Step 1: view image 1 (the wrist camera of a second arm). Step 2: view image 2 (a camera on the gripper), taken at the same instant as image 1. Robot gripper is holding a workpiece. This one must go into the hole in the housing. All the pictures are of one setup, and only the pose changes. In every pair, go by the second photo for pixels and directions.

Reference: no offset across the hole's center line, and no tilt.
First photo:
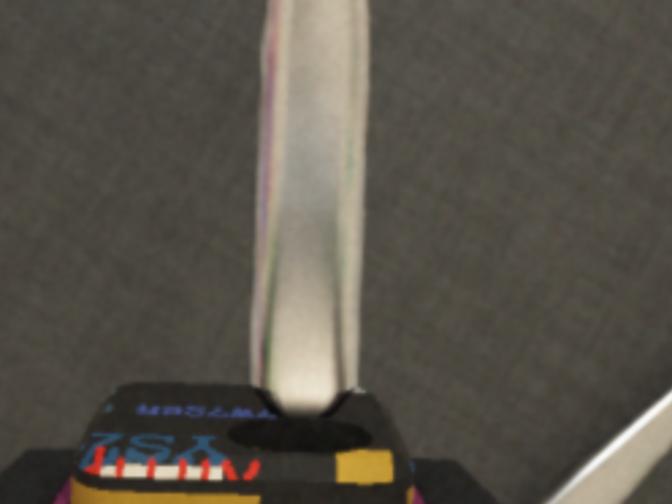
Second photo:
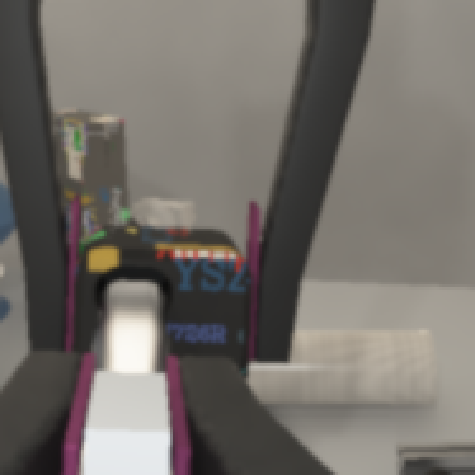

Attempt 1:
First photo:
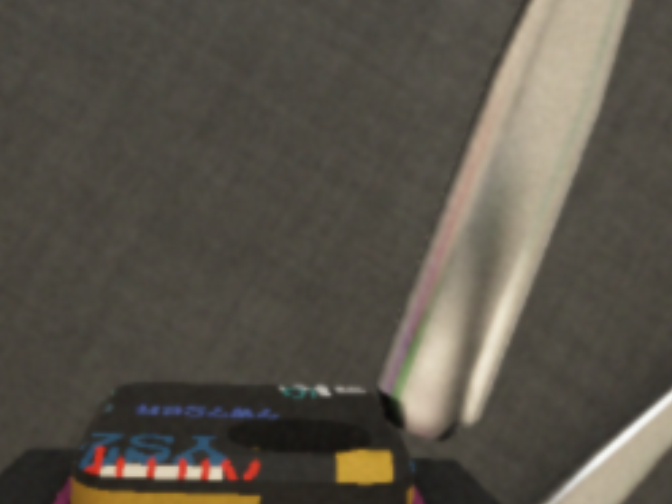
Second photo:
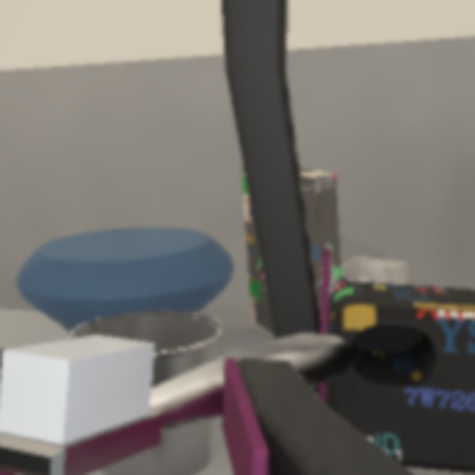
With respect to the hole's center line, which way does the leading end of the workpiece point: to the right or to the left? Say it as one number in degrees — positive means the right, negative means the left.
17
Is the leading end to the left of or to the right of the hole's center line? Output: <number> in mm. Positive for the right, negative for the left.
-14.8
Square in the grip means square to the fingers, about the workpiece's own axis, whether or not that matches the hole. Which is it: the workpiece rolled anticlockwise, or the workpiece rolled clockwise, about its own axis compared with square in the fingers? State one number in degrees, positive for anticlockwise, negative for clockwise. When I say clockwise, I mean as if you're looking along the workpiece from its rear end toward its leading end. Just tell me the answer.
-2
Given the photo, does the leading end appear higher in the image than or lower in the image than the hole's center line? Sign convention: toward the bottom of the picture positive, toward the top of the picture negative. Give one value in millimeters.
-0.3
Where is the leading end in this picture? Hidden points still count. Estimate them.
[324, 352]
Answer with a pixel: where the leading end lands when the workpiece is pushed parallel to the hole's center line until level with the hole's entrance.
[324, 351]
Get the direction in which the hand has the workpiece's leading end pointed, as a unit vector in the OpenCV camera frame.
[0.45, 0.14, 0.88]

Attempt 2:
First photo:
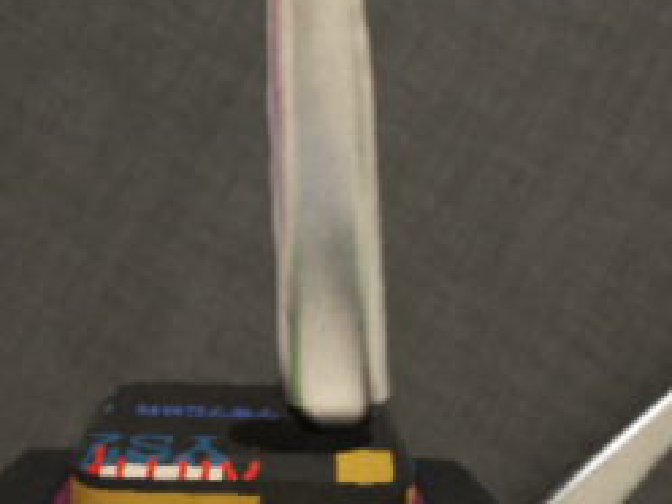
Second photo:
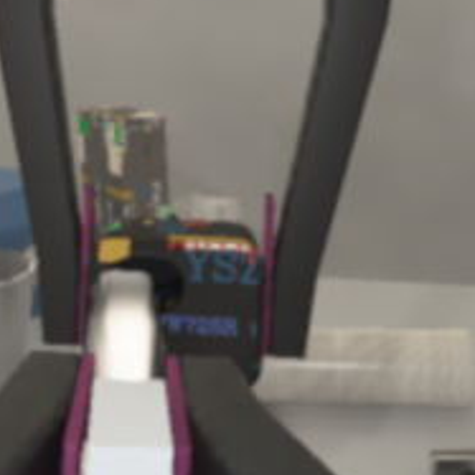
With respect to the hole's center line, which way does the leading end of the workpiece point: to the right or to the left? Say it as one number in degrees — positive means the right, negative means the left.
-5
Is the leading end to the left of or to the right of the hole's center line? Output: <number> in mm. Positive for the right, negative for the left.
-4.5
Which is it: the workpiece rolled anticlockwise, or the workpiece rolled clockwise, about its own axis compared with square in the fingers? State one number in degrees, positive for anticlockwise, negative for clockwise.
0
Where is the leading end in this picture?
[124, 285]
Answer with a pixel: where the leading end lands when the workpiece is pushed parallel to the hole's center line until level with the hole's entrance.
[124, 285]
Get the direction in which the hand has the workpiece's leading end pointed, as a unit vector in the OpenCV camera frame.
[-0.03, -0.04, 1.00]
